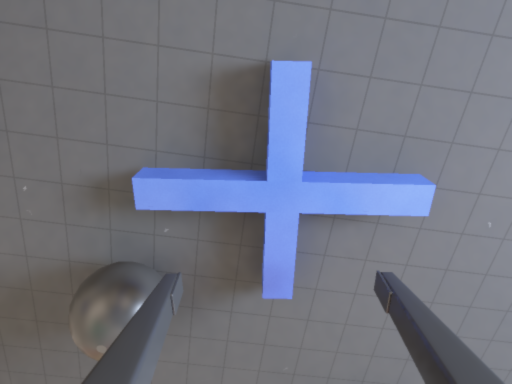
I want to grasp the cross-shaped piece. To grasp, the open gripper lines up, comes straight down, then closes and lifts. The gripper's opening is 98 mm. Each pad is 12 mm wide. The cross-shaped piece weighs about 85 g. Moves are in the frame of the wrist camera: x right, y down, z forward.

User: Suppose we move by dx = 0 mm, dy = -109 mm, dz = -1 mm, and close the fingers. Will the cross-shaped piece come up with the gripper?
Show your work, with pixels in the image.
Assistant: Open fingertips: (181, 66) and (375, 64)
Their height above the table: 4 mm
Way in: clear.
The fingers overlap it by 14 mm from their tips.
Width at the pads: 18 mm
Once gripped, the pads press on it head-on.
Weight: about 85 g
Center of mass: (282, 191), 66 mm horizontally from the middle of where it's gripped
The pads can hold that.
Answer: Yes
